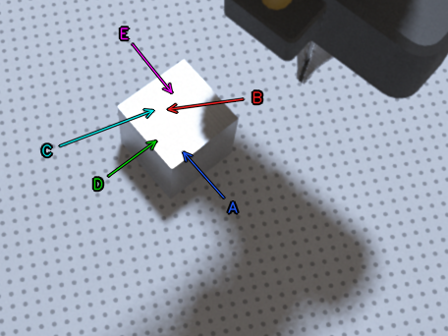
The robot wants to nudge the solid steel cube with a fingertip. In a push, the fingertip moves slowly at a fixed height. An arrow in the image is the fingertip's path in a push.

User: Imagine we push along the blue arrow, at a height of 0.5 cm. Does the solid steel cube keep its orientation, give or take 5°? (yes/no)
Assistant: yes
